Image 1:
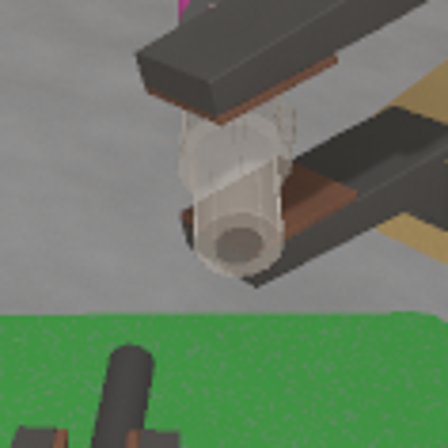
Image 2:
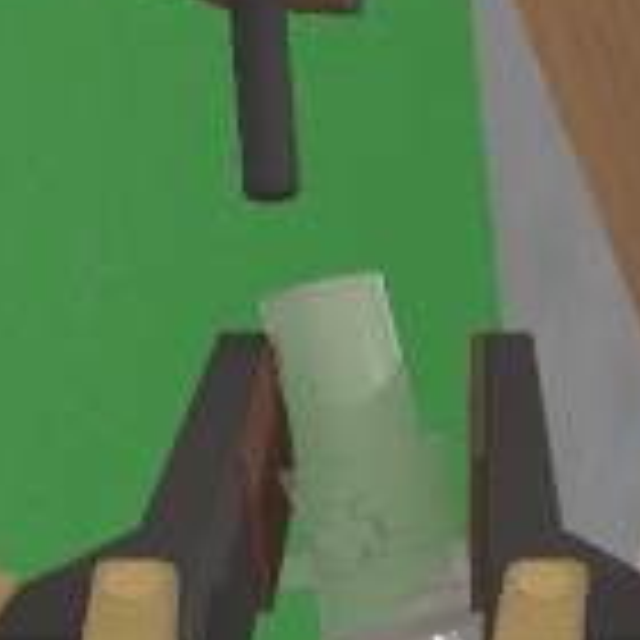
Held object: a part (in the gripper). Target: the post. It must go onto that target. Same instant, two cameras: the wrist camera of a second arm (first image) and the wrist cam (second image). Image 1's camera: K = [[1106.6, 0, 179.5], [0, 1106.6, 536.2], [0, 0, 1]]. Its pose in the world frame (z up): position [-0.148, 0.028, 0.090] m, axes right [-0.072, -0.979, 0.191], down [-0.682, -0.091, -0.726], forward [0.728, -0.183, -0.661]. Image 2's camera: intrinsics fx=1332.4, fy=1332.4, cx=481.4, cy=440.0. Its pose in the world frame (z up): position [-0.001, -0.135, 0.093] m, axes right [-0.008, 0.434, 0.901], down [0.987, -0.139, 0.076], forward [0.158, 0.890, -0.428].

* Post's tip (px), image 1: (132, 359)
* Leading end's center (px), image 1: (238, 246)
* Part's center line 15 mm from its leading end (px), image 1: (235, 179)
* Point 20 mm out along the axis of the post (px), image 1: (148, 277)
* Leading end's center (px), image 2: (320, 287)
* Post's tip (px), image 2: (272, 197)
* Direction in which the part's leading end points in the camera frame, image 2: [-0.24, -0.97, -0.03]
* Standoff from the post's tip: 0.0149 m
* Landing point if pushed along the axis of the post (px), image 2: (310, 156)
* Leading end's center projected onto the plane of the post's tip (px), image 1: (231, 308)
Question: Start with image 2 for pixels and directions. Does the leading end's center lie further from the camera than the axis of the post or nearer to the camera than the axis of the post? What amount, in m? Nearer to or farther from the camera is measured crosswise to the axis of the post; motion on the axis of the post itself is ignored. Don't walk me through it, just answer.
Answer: Nearer, 0.0181 m
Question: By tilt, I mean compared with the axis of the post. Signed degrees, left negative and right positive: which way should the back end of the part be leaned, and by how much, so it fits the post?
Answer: -9°
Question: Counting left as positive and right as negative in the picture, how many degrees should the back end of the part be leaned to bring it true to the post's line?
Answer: 9°
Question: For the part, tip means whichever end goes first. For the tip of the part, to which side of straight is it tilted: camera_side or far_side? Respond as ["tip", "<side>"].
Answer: ["tip", "camera_side"]
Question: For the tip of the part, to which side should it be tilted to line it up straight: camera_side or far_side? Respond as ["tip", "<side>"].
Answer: ["tip", "far_side"]
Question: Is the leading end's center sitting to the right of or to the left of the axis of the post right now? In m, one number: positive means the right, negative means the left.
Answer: 0.0048
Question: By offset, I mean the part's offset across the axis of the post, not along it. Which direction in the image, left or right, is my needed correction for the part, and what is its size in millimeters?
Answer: Left, 4.8 mm
